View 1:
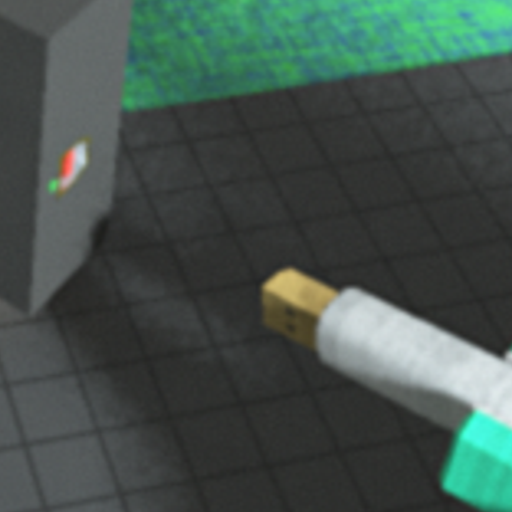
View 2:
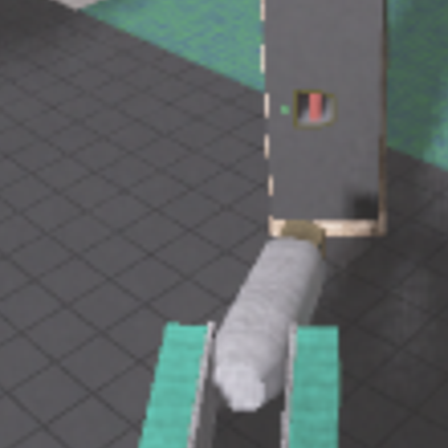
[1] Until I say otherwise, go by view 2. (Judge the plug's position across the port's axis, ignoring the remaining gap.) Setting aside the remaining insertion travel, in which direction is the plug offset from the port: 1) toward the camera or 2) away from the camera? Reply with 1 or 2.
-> 2
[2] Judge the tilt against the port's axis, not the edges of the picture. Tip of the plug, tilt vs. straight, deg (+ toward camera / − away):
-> -12°
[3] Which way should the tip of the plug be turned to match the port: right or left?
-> Left
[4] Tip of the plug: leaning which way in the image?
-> Right
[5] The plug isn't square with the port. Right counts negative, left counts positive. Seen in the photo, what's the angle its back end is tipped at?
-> 9°
